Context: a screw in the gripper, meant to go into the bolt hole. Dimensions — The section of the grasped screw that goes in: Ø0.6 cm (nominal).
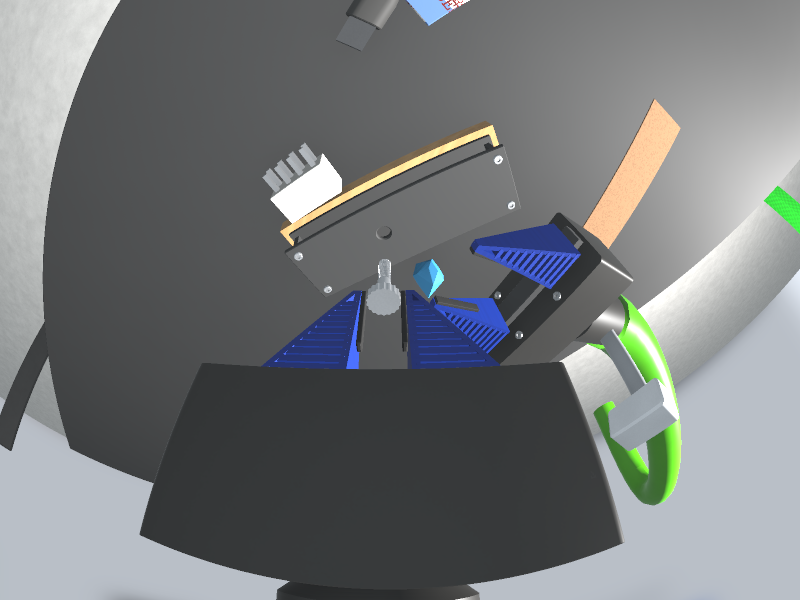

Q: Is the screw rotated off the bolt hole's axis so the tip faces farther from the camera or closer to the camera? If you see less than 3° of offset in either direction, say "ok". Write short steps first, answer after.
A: Tip at [384, 263]
20 mm back along its center line: [384, 288]
If it were straight, that would be at [389, 291]
The difference has a component of 3.6 px closer to the camera
At about 1.68 px/mm, that's 3.6 / 1.68 = 2.1 mm
Its back end leans asin(2.1 / 20) = 6° that way, so its tip points farther from the camera
So: farther

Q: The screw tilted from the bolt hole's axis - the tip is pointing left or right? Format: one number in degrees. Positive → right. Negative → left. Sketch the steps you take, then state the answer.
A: Tip at [384, 263]
20 mm back along its center line: [384, 288]
If it were straight, that would be at [389, 291]
The difference has a component of 4.9 px left
At about 2.3 px/mm, that's 4.9 / 2.3 = 2.1 mm
Its back end leans asin(2.1 / 20) = 6° that way, so its tip points right
So: +6

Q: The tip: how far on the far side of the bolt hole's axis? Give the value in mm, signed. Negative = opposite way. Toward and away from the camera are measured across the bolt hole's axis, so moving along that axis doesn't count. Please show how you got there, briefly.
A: Tip at [384, 263], bolt hole at [384, 233]
Gap along the axis ≈ 17.3 mm
Pushed straight in, it lands at [381, 243]
Its miss has a component of 9.8 px farther from the camera
Scale that way ≈ 1.59 px/mm
Offset = 9.8 / 1.59 = 6.2 mm
So: +6.2

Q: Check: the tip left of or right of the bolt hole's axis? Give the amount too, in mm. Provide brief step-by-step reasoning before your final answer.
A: Tip at [384, 263], bolt hole at [384, 233]
Gap along the axis ≈ 17.3 mm
Pushed straight in, it lands at [381, 243]
Its miss has a component of 4.3 px left
Scale that way ≈ 1.92 px/mm
Offset = 4.3 / 1.92 = 2.2 mm
So: left, 2.2 mm
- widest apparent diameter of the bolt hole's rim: 14 px
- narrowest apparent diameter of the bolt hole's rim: 12 px
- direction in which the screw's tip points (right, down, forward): [-0.01, -0.64, 0.77]
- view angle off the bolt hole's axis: 33°
